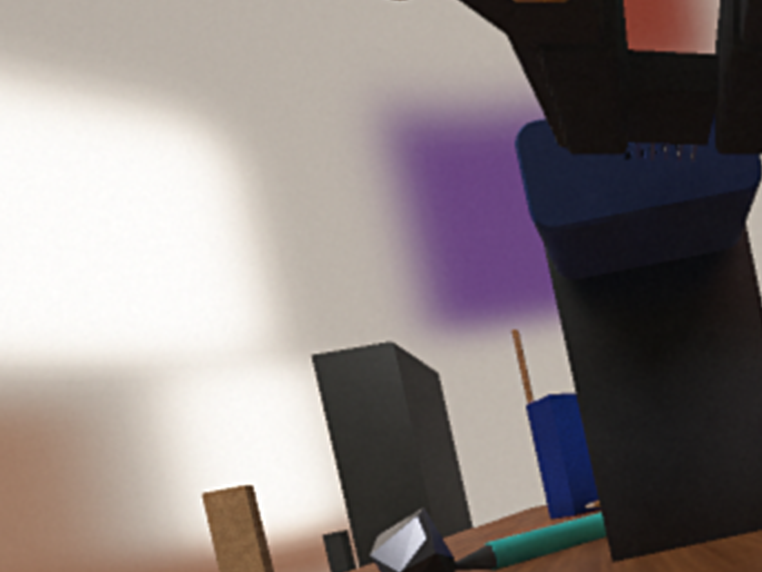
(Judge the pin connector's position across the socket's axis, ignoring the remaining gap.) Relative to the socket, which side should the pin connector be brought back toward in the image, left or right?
Left
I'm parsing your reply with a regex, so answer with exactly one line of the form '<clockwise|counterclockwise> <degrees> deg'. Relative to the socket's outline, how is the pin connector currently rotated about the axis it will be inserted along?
clockwise 12 deg
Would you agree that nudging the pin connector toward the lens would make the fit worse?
Yes
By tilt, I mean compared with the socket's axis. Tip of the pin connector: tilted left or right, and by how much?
Left by 2°
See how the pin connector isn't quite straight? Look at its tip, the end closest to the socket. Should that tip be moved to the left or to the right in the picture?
Right
